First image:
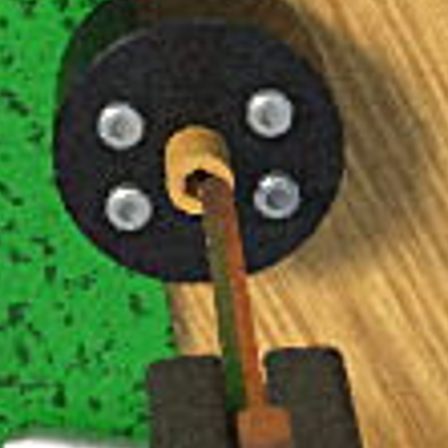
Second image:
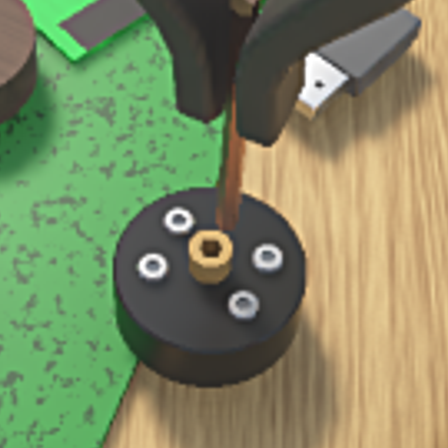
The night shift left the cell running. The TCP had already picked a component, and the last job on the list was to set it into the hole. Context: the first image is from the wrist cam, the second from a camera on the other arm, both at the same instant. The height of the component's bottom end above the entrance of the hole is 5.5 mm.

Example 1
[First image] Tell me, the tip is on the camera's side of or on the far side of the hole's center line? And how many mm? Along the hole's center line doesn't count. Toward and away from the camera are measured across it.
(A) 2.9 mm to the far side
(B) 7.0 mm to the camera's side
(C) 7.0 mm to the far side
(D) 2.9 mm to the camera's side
D
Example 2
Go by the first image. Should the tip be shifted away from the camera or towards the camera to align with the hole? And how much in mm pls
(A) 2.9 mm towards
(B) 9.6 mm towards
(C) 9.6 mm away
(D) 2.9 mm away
D
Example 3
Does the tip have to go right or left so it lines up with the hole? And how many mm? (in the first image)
1.8 mm left
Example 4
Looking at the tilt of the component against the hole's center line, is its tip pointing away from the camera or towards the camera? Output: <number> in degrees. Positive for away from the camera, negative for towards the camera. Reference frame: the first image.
1
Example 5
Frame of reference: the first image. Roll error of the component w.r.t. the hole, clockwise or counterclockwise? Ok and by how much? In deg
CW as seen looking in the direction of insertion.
Unclear from this view: somewhere between 26 degrees clockwise and 4 degrees counterclockwise. I'd look again from closer, or from another side.
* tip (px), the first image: (215, 189)
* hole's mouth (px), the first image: (200, 184)
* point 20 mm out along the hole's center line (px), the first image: (214, 297)
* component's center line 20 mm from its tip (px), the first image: (232, 305)
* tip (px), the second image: (226, 223)
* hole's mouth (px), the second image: (210, 248)
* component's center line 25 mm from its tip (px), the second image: (234, 140)
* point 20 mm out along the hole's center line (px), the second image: (214, 186)
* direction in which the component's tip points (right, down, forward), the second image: [-0.06, 0.51, 0.86]
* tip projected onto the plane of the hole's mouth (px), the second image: (225, 239)
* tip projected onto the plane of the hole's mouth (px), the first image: (212, 161)
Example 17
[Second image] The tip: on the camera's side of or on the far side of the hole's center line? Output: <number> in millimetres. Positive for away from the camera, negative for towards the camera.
2.1
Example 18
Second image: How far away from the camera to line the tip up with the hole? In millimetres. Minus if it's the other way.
-2.1
